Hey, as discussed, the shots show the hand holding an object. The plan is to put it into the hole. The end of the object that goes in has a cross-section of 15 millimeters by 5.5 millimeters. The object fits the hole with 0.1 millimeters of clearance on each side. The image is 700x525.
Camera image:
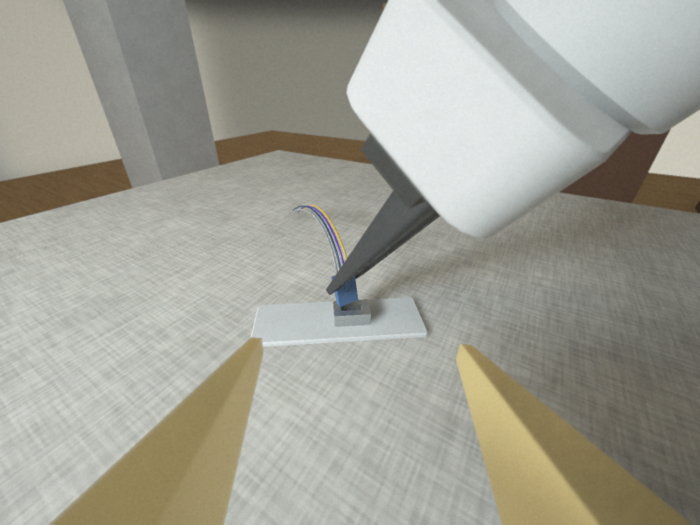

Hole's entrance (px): (351, 307)
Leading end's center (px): (347, 302)
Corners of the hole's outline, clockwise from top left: (340, 305), (361, 304), (362, 309), (341, 310)
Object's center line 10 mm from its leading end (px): (345, 290)
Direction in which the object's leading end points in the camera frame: [0.13, 0.90, 0.42]
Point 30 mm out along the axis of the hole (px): (352, 272)
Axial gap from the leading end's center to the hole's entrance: 2.5 mm
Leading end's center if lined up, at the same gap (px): (351, 304)
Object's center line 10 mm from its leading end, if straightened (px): (347, 290)
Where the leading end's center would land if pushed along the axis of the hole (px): (347, 304)
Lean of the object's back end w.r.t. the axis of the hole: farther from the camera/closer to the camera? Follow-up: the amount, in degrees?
6° farther
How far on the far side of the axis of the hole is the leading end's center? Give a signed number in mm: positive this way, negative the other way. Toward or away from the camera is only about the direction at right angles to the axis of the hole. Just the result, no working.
+2.9
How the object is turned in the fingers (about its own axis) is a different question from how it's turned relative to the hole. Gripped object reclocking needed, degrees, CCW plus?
+19°
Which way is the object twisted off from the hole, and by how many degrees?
Counterclockwise, 22°
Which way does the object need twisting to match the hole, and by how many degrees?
Clockwise, 22°
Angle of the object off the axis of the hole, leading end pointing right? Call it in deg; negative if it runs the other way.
+8
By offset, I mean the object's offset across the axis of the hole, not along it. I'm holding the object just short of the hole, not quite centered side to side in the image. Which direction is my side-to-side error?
Leftward.
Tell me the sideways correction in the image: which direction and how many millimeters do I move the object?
Right, 3.0 mm
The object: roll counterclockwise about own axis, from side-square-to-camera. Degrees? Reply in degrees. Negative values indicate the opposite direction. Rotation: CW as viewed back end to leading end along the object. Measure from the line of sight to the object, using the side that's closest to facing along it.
+23
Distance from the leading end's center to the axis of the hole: 4.2 mm
